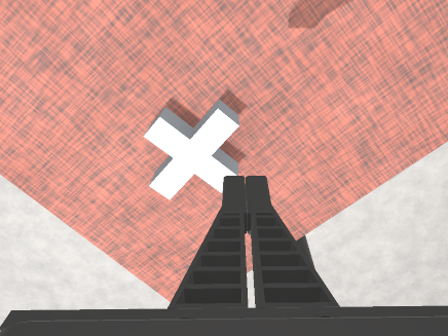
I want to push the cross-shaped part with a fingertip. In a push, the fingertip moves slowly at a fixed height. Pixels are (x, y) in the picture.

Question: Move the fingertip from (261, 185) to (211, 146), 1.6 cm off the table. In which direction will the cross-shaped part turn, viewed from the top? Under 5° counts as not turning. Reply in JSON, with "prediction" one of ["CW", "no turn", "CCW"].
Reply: {"prediction": "CCW"}

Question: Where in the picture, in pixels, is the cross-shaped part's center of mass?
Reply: (193, 150)

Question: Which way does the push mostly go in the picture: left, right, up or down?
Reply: left
